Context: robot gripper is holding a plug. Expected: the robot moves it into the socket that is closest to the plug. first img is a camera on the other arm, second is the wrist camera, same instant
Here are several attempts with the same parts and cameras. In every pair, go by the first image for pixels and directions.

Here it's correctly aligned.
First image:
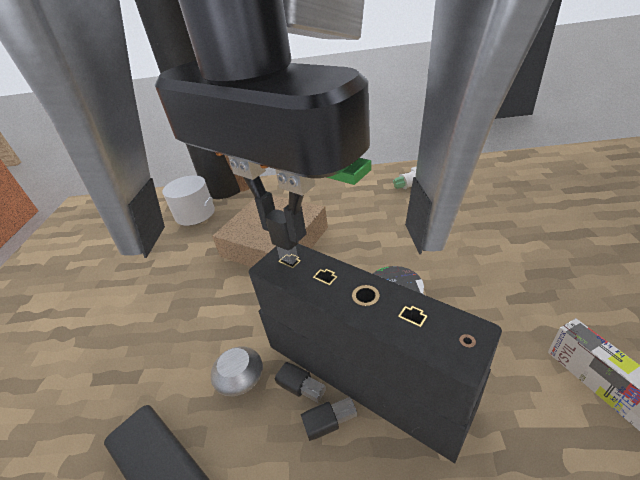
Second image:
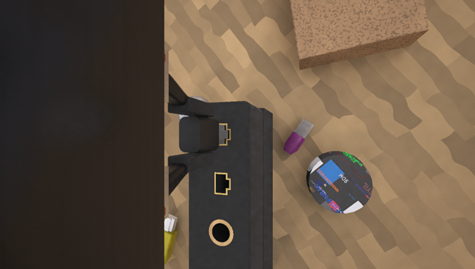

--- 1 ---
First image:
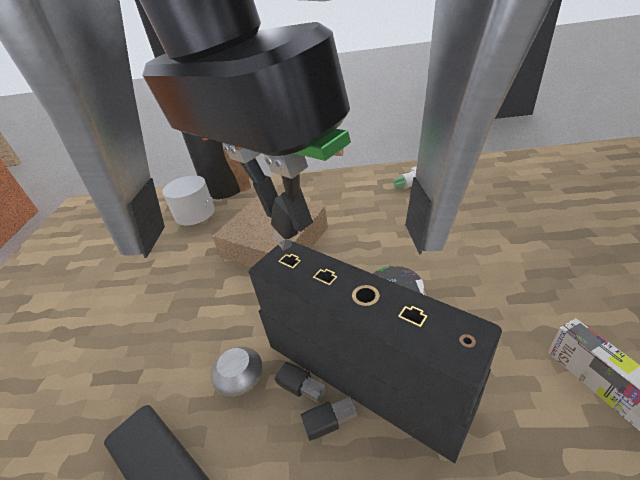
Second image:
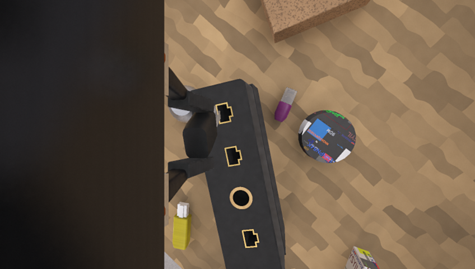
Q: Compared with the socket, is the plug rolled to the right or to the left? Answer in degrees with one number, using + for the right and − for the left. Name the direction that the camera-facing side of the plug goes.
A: -12.4

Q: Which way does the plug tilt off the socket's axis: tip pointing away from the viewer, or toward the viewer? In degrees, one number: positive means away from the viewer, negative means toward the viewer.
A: +15.4

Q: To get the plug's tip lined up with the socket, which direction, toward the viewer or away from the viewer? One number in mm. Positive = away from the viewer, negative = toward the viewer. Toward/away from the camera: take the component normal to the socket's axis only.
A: +1.6
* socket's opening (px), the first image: x=289, y=261
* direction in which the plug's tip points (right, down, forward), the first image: [-0.18, 0.62, 0.77]
